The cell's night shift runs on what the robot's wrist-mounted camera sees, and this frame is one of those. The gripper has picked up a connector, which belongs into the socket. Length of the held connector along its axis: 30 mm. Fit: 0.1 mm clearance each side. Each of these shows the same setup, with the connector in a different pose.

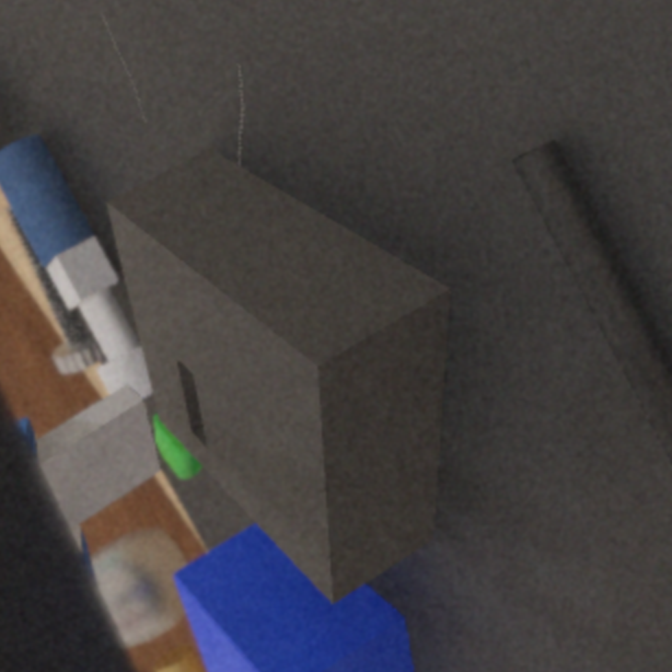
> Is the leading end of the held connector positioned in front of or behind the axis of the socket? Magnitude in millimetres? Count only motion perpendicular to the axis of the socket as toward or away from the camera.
behind, 2 mm
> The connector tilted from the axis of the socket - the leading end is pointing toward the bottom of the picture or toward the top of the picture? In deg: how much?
up, 3 degrees

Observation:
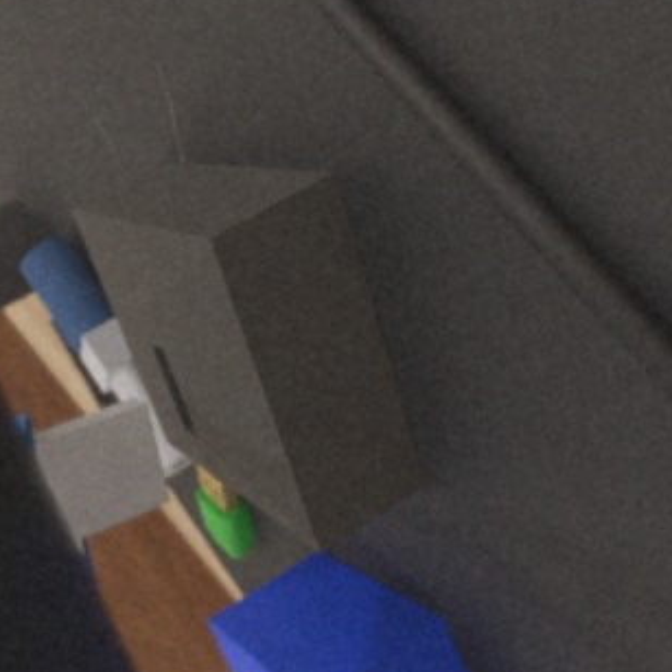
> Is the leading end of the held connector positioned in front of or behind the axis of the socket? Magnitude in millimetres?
in front, 2 mm
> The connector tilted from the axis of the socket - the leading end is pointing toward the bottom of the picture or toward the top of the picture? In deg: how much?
down, 8 degrees

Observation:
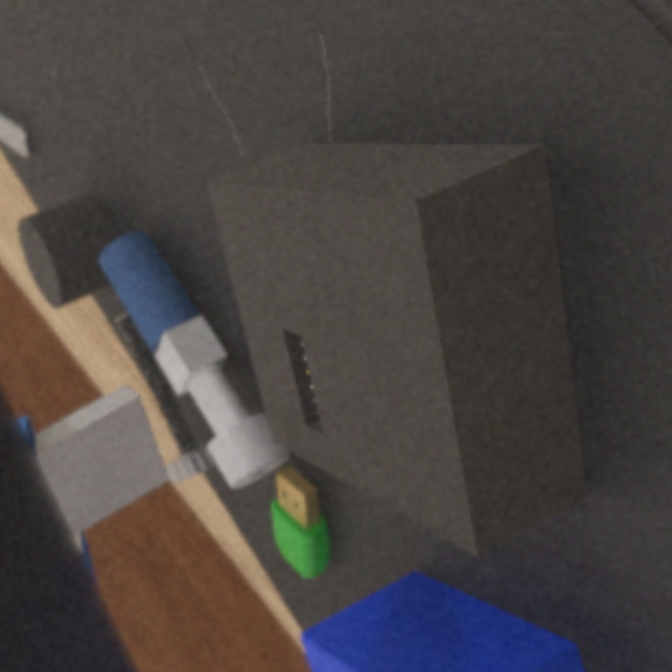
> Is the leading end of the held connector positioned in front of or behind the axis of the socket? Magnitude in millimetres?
behind, 8 mm
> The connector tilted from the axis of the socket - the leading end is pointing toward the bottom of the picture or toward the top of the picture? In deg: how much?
up, 5 degrees

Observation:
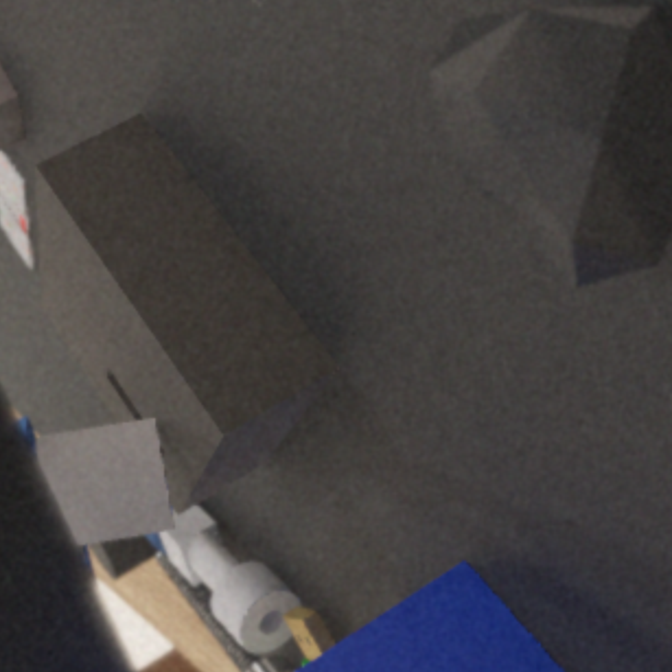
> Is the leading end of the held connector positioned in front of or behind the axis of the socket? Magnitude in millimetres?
in front, 11 mm
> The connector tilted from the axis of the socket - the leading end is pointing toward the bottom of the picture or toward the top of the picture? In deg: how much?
down, 20 degrees

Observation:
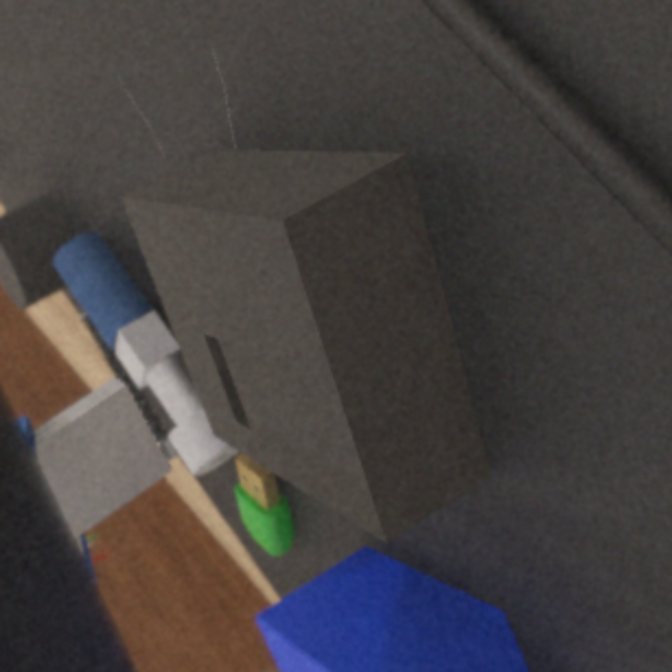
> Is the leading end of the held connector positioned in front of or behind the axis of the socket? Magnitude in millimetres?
in front, 2 mm
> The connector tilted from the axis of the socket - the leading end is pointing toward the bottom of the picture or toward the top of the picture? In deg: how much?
up, 5 degrees

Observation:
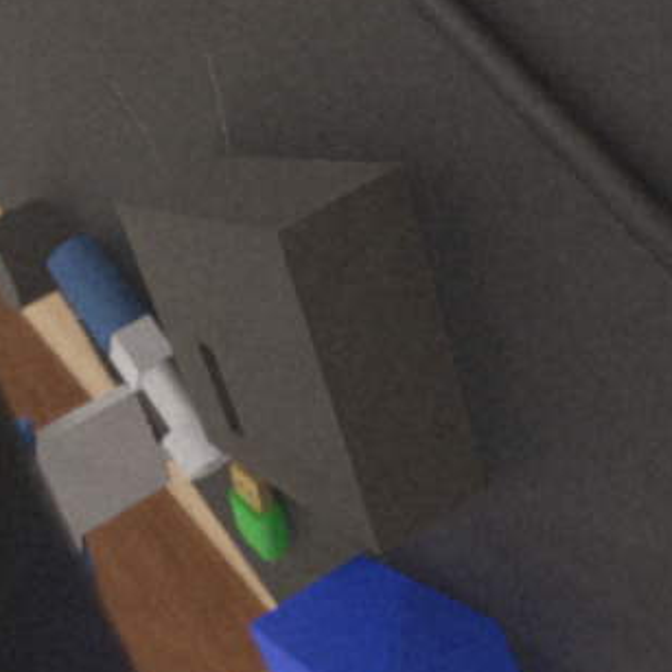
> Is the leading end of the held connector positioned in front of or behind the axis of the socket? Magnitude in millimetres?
0 mm
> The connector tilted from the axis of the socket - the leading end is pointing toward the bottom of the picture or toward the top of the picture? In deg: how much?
0 degrees

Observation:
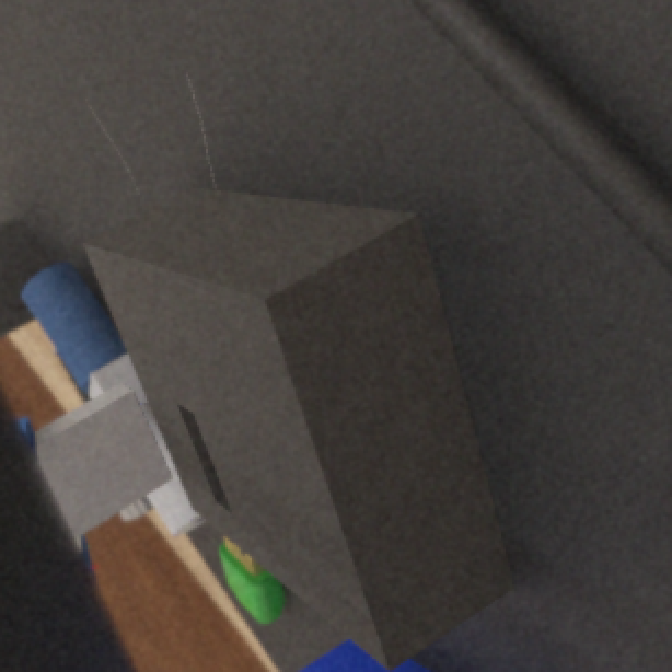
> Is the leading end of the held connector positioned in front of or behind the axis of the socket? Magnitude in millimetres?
behind, 18 mm
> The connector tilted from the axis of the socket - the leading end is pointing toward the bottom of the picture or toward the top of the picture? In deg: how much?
up, 1 degree

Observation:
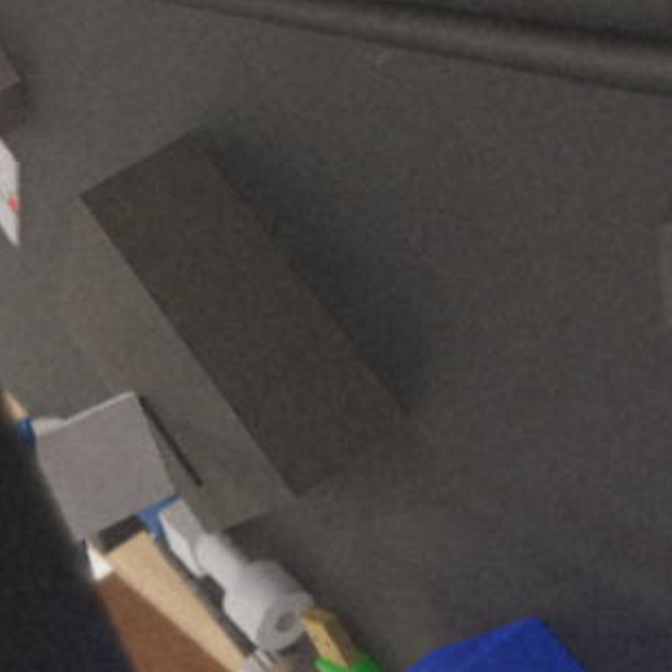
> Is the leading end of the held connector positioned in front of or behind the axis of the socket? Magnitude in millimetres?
in front, 1 mm
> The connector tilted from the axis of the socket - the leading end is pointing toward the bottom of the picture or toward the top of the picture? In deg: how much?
down, 7 degrees
